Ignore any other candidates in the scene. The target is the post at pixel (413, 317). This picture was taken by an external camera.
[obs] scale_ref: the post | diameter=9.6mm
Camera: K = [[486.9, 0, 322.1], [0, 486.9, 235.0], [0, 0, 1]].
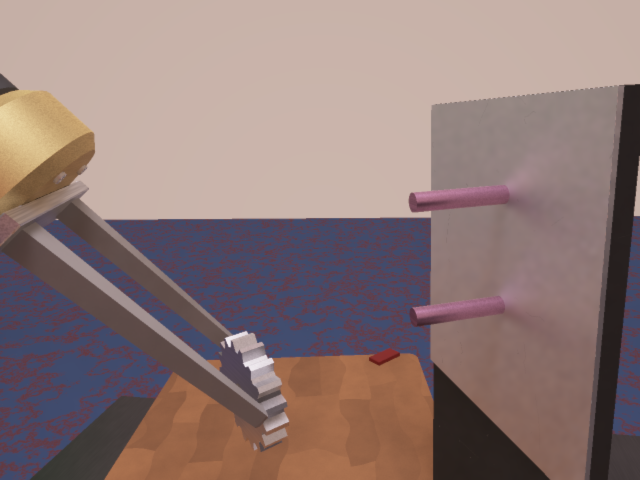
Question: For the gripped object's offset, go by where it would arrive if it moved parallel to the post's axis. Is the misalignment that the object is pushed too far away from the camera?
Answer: Yes

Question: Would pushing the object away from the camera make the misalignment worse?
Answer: Yes

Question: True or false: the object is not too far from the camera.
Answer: False

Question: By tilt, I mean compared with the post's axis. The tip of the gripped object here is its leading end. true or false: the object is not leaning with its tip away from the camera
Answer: false

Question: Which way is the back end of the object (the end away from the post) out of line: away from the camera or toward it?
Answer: Toward it

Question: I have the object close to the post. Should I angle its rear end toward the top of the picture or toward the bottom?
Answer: Top

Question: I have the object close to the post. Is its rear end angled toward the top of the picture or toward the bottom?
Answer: Bottom

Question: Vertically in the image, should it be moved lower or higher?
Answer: Higher

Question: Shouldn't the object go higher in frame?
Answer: Yes
